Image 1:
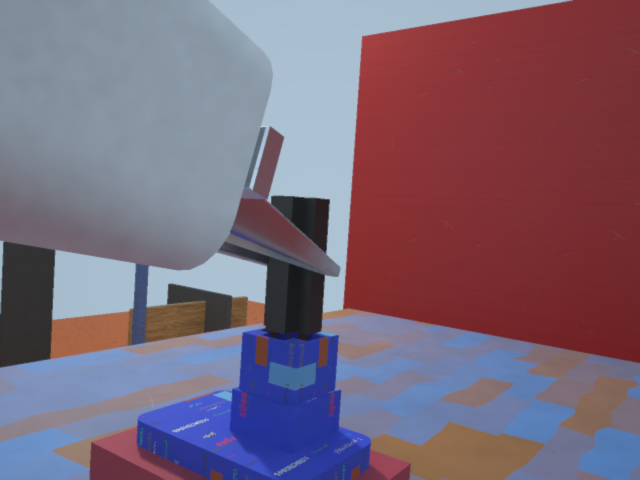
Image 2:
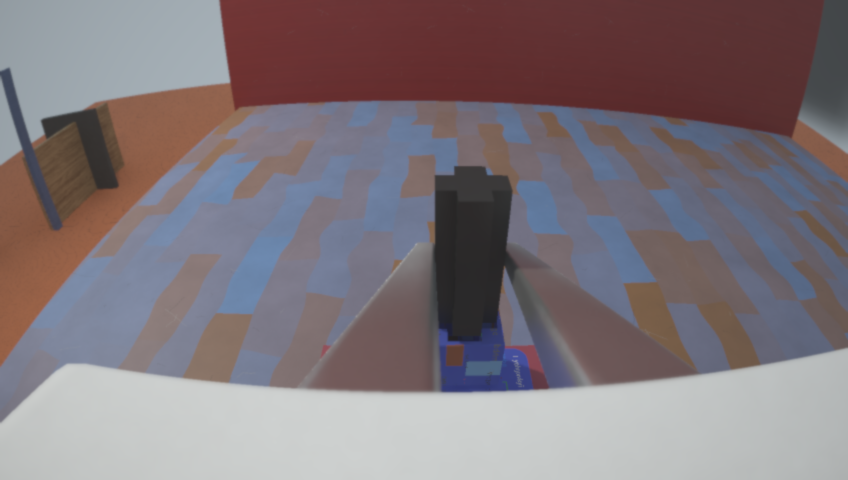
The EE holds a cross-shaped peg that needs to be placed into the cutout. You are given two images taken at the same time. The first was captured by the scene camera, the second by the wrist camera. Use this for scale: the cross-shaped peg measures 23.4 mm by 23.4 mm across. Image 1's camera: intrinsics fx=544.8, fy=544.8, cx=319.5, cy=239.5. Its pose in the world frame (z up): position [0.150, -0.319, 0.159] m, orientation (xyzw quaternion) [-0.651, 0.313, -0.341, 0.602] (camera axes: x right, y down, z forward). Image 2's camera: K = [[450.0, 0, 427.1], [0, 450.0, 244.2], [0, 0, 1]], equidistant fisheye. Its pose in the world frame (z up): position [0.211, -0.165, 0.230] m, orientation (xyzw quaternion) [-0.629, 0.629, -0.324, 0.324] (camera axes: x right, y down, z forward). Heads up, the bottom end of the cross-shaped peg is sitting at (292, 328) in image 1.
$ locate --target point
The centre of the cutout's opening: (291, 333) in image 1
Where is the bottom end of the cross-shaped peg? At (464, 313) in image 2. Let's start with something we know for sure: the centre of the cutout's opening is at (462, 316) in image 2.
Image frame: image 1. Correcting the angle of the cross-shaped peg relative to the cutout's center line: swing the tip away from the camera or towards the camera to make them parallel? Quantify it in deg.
0 degrees
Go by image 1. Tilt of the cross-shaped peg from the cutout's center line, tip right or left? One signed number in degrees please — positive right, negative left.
0
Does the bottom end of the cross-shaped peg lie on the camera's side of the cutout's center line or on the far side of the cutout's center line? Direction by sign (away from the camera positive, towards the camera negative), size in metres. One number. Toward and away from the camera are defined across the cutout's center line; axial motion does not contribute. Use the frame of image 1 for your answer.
-0.001
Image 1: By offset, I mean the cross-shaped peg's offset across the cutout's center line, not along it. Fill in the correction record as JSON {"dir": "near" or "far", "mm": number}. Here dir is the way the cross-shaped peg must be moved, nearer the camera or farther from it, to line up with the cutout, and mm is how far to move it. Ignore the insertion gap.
{"dir": "far", "mm": 1}
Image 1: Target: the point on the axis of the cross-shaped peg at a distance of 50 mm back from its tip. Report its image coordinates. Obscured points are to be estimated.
(299, 211)
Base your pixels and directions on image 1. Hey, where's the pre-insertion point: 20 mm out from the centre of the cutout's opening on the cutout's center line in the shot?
(294, 287)
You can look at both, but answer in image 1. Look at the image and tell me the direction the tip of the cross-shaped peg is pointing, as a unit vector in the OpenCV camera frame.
[-0.06, 1.00, 0.04]
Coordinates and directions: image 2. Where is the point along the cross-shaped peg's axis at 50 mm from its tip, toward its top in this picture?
(472, 198)
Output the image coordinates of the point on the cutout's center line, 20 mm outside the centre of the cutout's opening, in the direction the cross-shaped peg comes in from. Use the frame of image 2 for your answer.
(465, 277)
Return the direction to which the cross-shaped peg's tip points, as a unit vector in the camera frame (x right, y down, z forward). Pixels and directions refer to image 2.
[0.01, 0.81, 0.58]
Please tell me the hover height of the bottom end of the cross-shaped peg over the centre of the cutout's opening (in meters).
0.002 m
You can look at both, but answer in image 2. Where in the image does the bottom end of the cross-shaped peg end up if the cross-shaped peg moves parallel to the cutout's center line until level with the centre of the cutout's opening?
(464, 317)
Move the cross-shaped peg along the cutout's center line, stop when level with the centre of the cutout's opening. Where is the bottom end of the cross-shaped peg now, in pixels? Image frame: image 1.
(291, 333)
